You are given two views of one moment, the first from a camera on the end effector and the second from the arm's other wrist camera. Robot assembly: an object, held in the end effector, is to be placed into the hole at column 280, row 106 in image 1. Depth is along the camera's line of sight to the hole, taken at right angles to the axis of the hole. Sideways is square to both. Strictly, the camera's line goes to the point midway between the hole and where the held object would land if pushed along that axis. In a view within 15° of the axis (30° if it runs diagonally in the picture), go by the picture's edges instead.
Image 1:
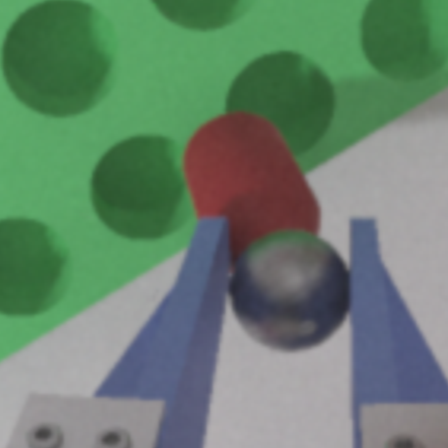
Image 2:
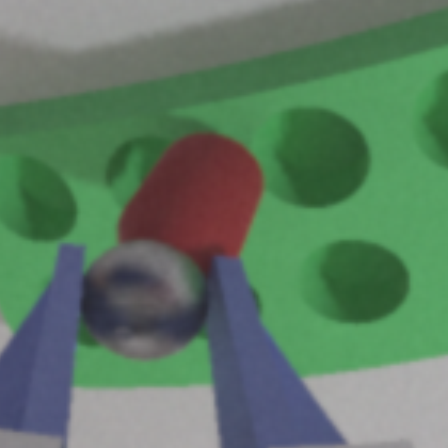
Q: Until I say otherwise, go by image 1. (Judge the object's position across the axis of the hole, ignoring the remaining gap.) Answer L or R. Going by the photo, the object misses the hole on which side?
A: L
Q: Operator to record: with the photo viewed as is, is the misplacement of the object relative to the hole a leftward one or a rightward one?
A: Leftward
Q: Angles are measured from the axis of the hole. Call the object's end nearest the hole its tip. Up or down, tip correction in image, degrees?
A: Down 6°
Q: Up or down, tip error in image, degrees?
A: Up 6°
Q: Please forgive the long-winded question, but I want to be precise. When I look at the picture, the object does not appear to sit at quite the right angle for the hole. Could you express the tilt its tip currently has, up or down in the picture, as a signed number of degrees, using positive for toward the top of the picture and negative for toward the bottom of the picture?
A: +6°
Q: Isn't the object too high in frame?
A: No
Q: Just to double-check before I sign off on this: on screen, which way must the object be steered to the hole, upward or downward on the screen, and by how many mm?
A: Upward, 9.0 mm
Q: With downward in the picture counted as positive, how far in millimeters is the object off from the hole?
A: +9.0 mm
